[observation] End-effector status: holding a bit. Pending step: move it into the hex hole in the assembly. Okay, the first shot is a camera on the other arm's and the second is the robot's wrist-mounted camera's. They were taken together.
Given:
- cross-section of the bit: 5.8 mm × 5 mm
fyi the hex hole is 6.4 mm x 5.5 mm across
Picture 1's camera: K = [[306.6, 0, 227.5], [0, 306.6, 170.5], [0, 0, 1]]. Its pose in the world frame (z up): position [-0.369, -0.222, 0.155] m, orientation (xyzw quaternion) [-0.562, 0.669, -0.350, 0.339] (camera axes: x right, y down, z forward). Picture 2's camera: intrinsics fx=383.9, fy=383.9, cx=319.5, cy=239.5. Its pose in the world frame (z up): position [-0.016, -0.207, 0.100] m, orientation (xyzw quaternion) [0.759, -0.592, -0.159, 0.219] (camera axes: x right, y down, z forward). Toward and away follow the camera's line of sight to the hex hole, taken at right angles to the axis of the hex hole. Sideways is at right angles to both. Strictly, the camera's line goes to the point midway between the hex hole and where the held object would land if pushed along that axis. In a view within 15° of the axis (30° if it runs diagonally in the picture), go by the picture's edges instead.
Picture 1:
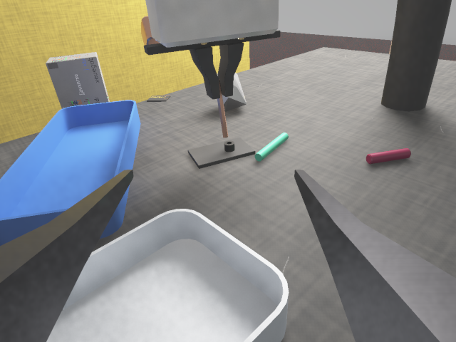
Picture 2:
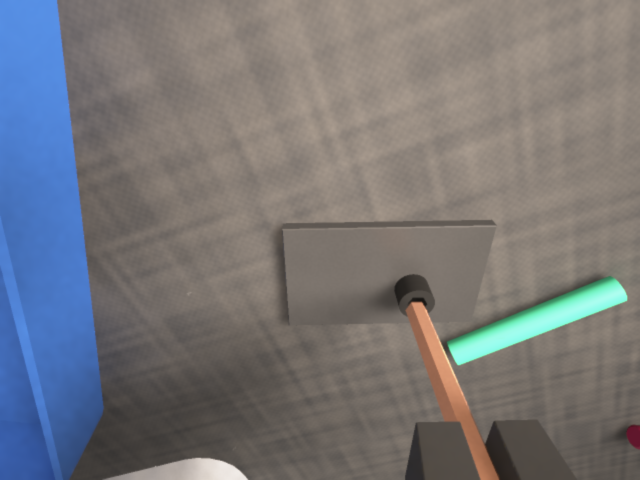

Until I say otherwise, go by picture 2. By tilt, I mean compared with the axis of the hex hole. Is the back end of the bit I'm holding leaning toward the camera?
Yes.
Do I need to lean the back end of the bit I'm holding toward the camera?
No.
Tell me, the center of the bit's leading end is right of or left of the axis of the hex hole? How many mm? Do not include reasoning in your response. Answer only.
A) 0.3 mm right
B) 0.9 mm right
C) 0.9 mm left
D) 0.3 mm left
C
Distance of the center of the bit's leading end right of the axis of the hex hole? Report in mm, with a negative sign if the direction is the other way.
-0.9
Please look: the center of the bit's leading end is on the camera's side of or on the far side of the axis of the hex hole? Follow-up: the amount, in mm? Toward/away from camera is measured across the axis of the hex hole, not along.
3.8 mm to the camera's side
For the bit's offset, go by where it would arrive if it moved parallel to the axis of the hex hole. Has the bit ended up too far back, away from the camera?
No
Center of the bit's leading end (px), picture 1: [225, 137]
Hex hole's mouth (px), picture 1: [229, 142]
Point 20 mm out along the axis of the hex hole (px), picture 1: [228, 125]
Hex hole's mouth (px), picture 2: [417, 304]
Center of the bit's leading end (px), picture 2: [415, 309]
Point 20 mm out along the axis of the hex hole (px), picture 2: [435, 356]
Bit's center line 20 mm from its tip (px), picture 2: [434, 356]
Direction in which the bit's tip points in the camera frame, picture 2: [0.01, -0.39, 0.92]
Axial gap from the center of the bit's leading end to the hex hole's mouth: 5.8 mm
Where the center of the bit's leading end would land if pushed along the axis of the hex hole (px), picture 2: [411, 296]
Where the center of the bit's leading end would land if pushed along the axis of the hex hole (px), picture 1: [226, 142]
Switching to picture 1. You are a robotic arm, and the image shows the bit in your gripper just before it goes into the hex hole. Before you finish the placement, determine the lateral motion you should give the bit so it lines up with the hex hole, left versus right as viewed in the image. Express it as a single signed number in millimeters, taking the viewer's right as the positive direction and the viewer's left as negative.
+3.2 mm
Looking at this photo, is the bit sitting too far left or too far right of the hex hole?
It's sitting too far left.
